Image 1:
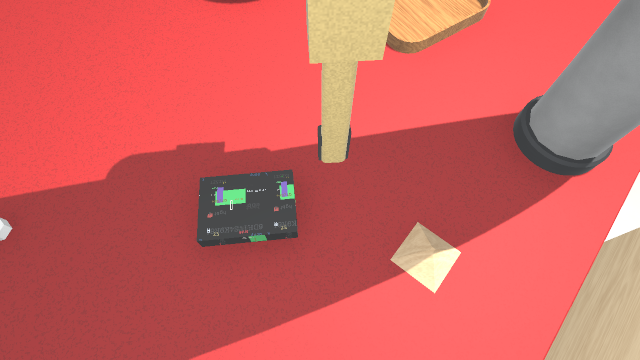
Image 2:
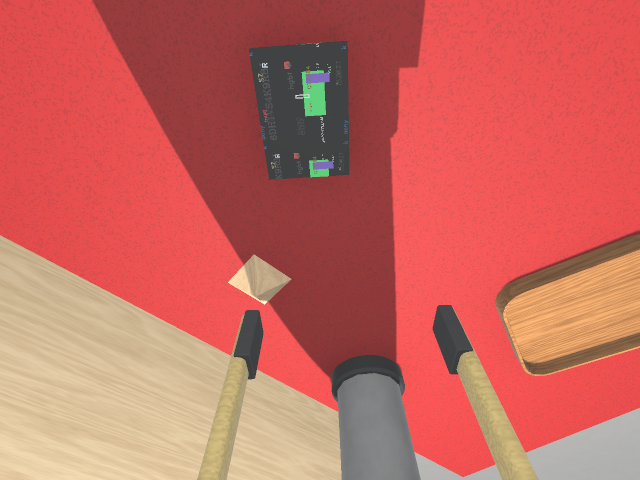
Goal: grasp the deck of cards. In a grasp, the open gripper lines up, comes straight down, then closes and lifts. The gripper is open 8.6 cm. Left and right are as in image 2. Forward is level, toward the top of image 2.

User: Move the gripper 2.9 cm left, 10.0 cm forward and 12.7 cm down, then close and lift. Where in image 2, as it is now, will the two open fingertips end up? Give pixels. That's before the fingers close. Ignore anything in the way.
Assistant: (233, 72) and (362, 67)

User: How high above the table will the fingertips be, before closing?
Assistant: 1.1 cm

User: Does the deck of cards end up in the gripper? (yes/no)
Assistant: yes

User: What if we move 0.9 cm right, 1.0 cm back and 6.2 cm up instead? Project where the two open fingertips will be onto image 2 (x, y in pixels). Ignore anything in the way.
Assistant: (264, 471) and (508, 467)

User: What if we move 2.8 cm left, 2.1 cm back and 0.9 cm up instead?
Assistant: (209, 363) and (377, 359)

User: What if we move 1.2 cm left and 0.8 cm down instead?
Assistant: (241, 309) and (406, 305)

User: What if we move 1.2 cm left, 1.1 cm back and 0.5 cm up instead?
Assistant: (238, 343) and (409, 339)
